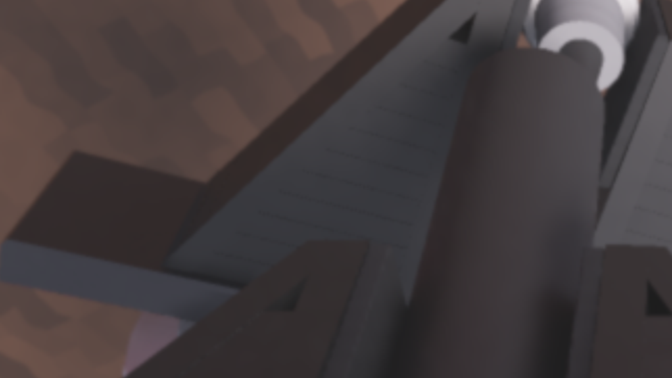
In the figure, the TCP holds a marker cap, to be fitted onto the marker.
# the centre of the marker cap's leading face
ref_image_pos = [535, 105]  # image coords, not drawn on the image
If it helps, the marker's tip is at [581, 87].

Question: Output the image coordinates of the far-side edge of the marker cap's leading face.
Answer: [536, 160]

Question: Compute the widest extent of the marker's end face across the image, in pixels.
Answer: 29 px

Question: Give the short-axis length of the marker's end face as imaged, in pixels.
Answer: 24 px

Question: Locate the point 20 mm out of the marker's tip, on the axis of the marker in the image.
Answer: [584, 207]

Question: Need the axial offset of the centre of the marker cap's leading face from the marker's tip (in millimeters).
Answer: 5 mm

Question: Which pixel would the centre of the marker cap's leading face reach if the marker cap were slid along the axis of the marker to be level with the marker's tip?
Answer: [535, 80]

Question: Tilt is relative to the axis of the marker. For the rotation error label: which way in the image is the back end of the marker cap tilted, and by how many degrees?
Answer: Left, 5°

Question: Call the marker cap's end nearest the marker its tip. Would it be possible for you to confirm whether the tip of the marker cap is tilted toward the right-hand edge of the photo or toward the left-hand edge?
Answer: It is tilted toward the right-hand edge.

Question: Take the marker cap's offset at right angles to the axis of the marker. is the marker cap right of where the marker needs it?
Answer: no

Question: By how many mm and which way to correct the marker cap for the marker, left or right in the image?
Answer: 5 mm right

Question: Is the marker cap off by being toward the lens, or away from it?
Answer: Toward the lens, 1 mm.

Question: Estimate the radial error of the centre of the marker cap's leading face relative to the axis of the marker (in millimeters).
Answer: 5 mm

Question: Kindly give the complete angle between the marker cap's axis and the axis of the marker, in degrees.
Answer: 5 degrees
